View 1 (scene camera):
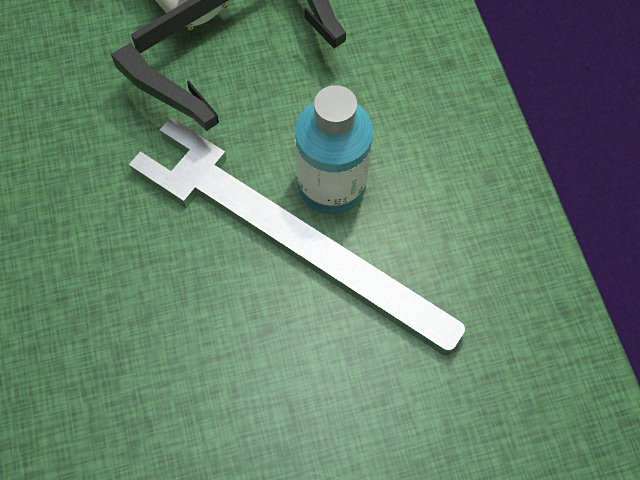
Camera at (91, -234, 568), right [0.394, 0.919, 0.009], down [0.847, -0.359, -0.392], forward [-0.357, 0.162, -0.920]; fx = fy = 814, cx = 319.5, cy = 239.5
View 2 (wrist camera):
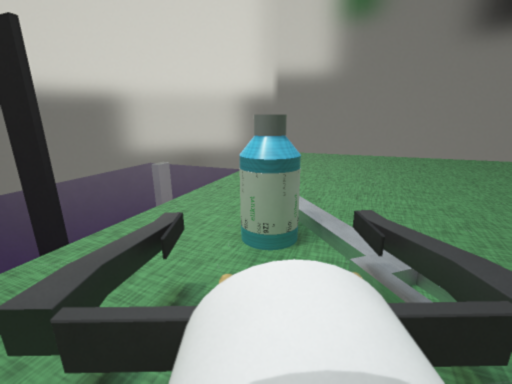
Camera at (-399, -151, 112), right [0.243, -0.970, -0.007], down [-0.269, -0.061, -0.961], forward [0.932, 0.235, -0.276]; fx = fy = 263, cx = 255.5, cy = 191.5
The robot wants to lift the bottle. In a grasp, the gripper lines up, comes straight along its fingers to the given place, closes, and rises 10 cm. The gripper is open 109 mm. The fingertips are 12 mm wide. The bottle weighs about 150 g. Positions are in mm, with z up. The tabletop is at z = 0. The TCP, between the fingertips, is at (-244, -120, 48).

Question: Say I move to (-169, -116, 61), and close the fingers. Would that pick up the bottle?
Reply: Yes.

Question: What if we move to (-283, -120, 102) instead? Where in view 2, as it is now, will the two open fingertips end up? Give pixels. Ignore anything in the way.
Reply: (130, 140) and (373, 138)

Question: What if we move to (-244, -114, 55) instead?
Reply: (174, 209) and (344, 207)
